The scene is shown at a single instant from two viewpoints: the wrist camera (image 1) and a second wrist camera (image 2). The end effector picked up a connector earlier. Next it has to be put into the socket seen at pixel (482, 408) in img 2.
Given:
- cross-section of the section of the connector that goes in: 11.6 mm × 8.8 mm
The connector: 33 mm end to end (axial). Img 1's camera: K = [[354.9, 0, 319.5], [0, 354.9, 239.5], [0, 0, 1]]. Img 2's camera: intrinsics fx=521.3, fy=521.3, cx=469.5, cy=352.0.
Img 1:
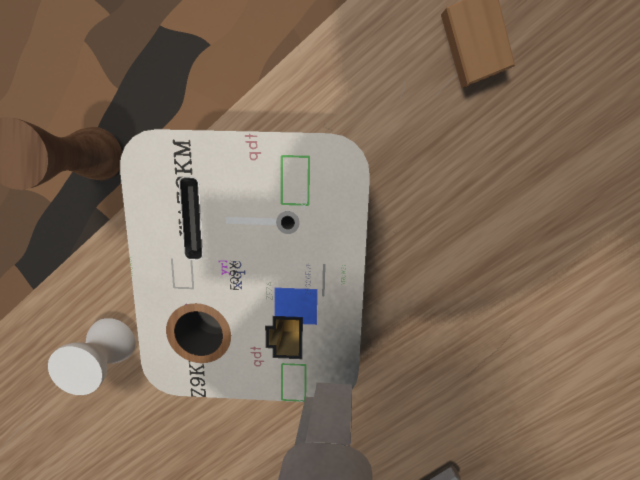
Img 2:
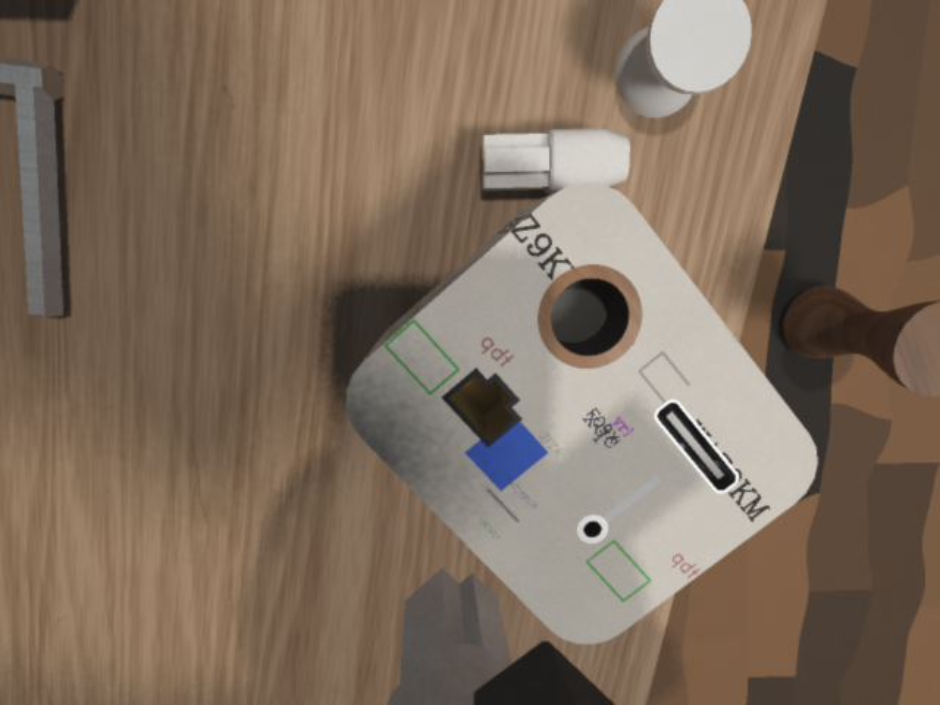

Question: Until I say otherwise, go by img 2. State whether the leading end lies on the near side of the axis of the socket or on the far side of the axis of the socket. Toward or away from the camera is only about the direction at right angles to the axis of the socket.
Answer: Far side
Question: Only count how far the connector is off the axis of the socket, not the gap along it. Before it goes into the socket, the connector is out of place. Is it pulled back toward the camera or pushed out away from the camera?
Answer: Pushed out
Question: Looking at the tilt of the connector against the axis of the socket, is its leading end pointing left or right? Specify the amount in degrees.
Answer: Left, 3°
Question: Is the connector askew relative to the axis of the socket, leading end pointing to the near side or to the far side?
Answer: Far side
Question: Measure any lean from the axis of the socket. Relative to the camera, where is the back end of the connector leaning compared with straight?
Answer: Toward the camera
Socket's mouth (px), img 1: (287, 337)
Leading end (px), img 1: (334, 409)
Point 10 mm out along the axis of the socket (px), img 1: (282, 355)
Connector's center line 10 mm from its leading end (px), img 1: (329, 451)
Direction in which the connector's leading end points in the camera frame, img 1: [0.11, -0.24, 0.97]
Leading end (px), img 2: (454, 611)
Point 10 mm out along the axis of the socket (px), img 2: (485, 425)
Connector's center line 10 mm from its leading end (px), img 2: (458, 669)
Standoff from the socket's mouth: 39.2 mm
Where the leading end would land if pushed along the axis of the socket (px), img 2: (453, 478)
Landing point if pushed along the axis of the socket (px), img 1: (334, 317)
